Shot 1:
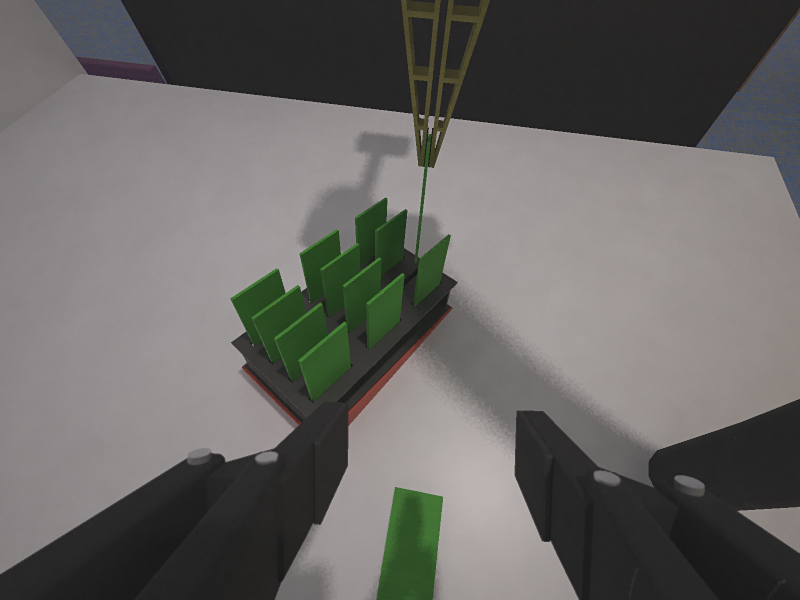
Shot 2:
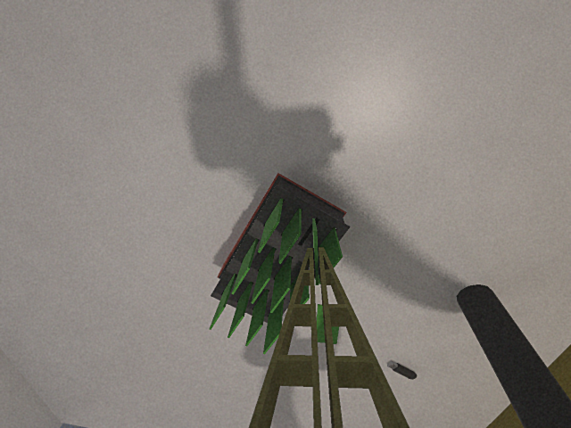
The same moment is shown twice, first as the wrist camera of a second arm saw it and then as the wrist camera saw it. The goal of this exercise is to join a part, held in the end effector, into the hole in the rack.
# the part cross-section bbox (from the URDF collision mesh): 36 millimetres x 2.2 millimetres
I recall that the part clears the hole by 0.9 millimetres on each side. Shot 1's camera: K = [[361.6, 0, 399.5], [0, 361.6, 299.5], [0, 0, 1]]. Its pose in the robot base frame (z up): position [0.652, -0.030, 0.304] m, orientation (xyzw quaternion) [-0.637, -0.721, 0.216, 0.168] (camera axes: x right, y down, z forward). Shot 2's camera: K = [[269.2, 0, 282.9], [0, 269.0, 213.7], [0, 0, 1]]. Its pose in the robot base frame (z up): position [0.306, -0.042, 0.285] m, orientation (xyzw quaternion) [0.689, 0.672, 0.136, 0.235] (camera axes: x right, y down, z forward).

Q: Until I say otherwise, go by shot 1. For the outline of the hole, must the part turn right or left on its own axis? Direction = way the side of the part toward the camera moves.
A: left
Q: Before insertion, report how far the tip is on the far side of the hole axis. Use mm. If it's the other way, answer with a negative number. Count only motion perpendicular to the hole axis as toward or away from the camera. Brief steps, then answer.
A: Shot 1: tip at (416, 253), hole at (407, 279)
Shot 2: tip at (314, 236), hole at (308, 232)
Let g be the gap along the axis, d the offset away from shot 1's camera, and s the offset to the right in shot 1
s ≈ 5.0 mm
In shot 1 it looks 22.4 mm out along the axis: 0.66 g + 0.75 d - 0.01 s = 22.4
In shot 2 it looks 4.7 mm out along the axis: 0.46 g - 0.89 d + 0.02 s = 4.7
Solving: g = 25.1 mm, d = 7.8 mm
Answer: 7.8
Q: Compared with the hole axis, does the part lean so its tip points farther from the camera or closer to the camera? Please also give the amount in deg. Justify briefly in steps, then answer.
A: Tip at (416, 253)
50 mm back along its center line: (423, 194)
If it were straight, that would be at (423, 204)
The difference has a component of 13.5 px farther from the camera
At about 0.82 px/mm, that's 13.5 / 0.82 = 16.5 mm
Its rear end leans asin(16.5 / 50) = 19° that way, so its tip points closer to the camera
Answer: 19° closer
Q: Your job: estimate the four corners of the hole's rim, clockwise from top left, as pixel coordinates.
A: (391, 290), (419, 266), (422, 269), (395, 292)
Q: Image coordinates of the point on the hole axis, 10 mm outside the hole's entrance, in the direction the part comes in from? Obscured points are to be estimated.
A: (408, 271)
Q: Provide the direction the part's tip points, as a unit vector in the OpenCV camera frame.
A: [-0.07, 0.84, 0.54]
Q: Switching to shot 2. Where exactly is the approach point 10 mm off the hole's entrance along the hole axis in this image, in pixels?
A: (308, 236)
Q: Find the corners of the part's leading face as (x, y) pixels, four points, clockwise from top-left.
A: (312, 218), (314, 218), (315, 254), (313, 254)
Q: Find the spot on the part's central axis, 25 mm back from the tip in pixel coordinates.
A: (314, 241)
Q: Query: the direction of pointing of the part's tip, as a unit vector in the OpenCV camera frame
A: [0.10, -0.07, 0.99]
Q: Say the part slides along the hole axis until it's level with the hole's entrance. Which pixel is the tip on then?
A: (312, 225)
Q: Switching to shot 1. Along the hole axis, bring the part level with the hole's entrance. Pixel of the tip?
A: (414, 273)
